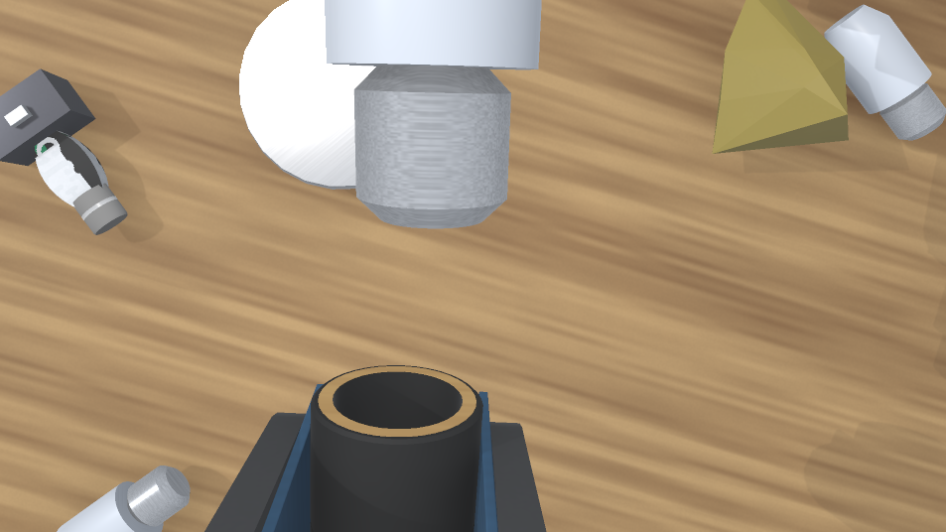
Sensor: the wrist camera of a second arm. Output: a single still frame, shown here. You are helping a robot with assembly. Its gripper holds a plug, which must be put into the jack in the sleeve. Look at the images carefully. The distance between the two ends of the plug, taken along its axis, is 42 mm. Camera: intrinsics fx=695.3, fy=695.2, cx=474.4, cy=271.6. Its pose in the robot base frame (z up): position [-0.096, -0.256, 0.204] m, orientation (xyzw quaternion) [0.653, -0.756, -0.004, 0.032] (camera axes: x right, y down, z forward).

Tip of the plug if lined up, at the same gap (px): (405, 203)
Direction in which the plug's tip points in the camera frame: [-0.03, 0.96, 0.27]
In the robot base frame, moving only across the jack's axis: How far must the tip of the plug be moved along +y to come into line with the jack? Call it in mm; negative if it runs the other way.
2.6
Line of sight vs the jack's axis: 64°
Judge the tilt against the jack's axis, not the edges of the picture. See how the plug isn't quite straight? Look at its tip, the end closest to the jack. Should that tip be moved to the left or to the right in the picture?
Left
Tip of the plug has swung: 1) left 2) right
2
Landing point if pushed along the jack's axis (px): (421, 428)
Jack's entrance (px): (398, 398)
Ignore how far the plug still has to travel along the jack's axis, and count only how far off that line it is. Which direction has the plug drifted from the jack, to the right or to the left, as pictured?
It has drifted to the right.
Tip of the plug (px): (432, 217)
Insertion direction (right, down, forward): [-0.06, 0.96, 0.27]
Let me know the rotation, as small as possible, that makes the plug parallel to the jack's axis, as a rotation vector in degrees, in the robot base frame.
[0, 0, -2]
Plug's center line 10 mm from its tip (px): (433, 111)
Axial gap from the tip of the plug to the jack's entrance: 22.5 mm
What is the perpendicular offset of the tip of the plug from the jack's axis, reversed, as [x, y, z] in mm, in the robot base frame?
[2.1, 2.6, -6.7]
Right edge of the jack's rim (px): (462, 399)
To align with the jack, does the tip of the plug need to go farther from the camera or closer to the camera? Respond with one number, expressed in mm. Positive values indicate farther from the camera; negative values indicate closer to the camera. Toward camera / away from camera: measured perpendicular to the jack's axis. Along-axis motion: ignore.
7.0
